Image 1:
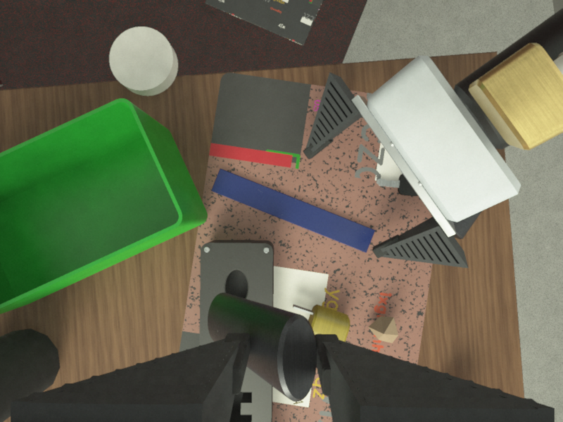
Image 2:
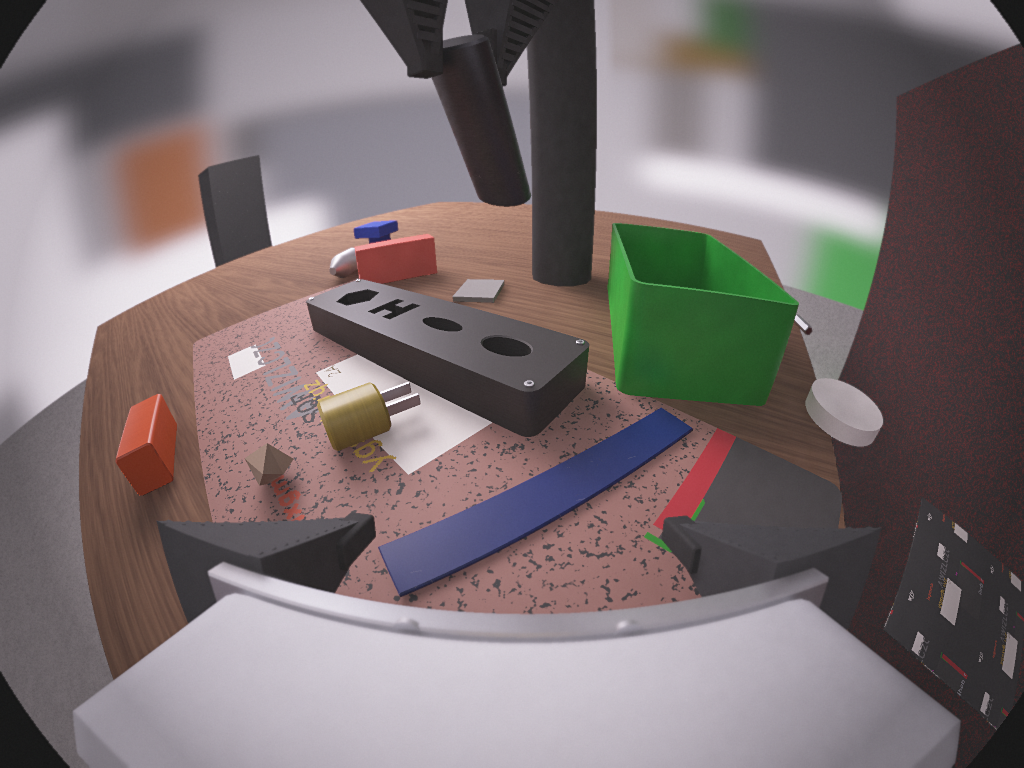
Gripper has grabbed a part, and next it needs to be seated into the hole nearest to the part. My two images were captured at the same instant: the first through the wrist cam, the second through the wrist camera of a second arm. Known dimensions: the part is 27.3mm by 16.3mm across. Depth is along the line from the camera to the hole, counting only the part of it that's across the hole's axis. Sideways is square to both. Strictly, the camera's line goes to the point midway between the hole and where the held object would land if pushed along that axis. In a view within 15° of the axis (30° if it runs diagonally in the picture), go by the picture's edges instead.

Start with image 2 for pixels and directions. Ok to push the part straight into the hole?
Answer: No. Swing the part's tail end 13 degrees right and 31 degrees away from the camera, pivoting on its tip. Shift the part 7 mm away from the camera. Then push it straight in.
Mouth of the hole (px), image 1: (236, 287)
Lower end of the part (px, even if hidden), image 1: (221, 318)
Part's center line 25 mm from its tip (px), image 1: (240, 327)
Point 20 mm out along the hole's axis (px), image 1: (231, 295)
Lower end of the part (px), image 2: (504, 196)
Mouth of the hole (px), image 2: (506, 345)
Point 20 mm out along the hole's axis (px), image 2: (505, 310)
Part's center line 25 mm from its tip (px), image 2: (489, 149)
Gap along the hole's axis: 78 mm
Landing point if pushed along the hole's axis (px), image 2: (507, 351)
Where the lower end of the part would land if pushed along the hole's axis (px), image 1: (242, 282)
